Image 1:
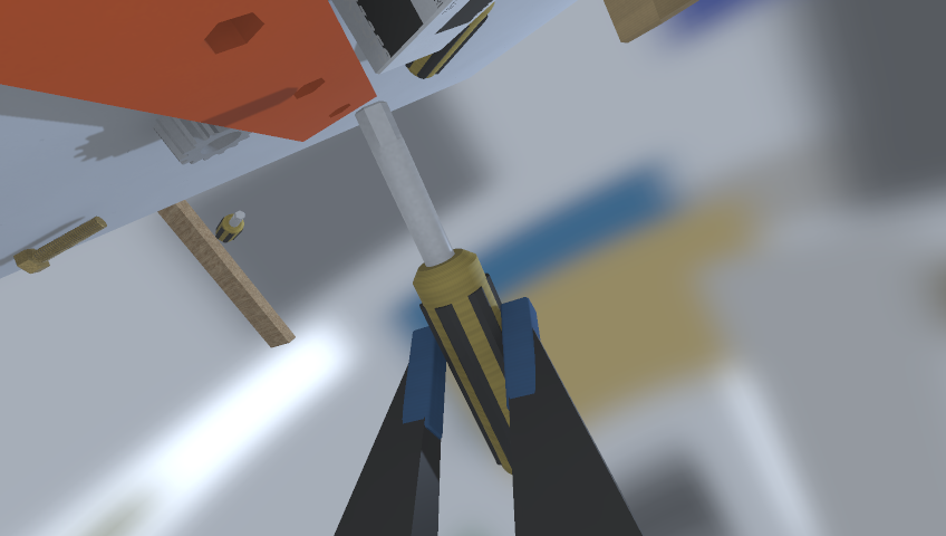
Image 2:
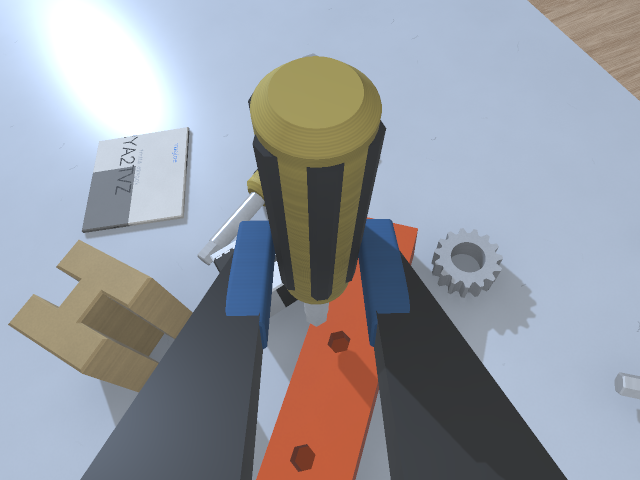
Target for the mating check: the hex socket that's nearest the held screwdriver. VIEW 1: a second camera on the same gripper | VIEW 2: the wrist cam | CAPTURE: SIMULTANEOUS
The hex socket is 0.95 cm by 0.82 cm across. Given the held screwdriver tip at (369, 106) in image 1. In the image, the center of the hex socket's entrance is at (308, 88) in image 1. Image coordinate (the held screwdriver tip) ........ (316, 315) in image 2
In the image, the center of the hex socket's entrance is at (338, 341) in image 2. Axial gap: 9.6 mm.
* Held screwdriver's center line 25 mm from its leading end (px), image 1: (411, 197)
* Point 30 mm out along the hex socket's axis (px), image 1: (380, 198)
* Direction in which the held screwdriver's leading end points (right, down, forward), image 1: [-0.39, -0.88, -0.28]
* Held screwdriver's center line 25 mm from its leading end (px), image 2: (316, 295)
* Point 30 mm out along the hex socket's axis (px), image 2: (331, 318)
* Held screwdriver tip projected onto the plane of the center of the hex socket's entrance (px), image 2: (319, 323)
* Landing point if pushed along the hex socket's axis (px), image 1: (347, 70)
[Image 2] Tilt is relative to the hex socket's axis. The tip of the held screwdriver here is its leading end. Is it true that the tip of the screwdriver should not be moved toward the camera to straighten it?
No
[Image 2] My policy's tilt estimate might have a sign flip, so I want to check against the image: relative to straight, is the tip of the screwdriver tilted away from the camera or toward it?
The tip is tilted away from the camera.
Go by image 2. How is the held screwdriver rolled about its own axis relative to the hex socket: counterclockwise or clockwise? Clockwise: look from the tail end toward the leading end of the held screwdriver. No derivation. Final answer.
Counterclockwise
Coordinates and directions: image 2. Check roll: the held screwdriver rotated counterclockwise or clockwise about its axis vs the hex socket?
Counterclockwise
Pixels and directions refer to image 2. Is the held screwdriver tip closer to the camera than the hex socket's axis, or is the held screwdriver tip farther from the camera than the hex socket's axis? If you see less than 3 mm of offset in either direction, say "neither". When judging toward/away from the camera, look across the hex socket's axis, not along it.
Farther
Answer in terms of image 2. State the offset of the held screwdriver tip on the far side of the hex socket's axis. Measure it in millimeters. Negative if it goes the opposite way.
10
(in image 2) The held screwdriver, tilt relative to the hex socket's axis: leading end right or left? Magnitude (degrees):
6 degrees left
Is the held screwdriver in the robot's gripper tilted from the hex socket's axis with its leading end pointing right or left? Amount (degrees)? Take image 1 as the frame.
8 degrees right
